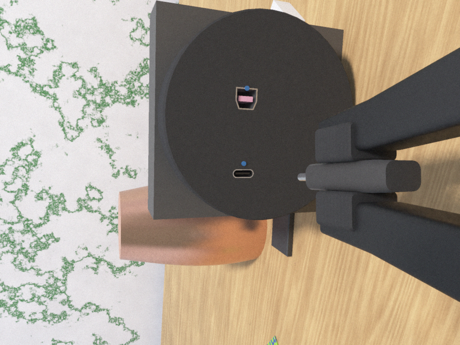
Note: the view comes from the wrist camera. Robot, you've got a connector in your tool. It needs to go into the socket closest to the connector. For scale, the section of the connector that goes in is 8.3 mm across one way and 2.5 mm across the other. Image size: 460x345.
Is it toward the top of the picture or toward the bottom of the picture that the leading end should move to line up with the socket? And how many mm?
Down, 5.7 mm

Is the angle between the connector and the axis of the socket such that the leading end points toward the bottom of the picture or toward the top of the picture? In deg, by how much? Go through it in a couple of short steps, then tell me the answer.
Leading end at (308, 176)
30 mm back along its center line: (374, 176)
If it were straight, that would be at (373, 193)
The difference has a component of 16.6 px toward the top of the picture
At about 4.05 px/mm, that's 16.6 / 4.05 = 4.1 mm
Its back end leans asin(4.1 / 30) = 8° that way, so its leading end points toward the bottom of the picture
=> Down, 8 degrees

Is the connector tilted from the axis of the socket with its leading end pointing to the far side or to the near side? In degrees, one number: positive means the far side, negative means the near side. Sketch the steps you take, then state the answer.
Leading end at (308, 176)
30 mm back along its center line: (374, 176)
If it were straight, that would be at (373, 193)
The difference has a component of 3.7 px to the near side
At about 3.21 px/mm, that's 3.7 / 3.21 = 1.2 mm
Its back end leans asin(1.2 / 30) = 2° that way, so its leading end points to the far side
=> +2

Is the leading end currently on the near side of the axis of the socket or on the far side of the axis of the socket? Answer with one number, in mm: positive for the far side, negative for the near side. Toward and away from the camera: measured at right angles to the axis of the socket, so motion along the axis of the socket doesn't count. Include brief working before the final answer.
Leading end at (308, 176), socket at (243, 173)
Gap along the axis ≈ 39.8 mm
Pushed straight in, it lands at (258, 164)
Its miss has a component of 12.0 px to the far side
Scale that way ≈ 2.13 px/mm
Offset = 12.0 / 2.13 = 5.6 mm
=> +5.6
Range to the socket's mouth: 15.1 cm
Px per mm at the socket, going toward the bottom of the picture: 2.3
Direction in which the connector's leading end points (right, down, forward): [-0.33, 0.02, 0.94]
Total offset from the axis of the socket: 8.0 mm
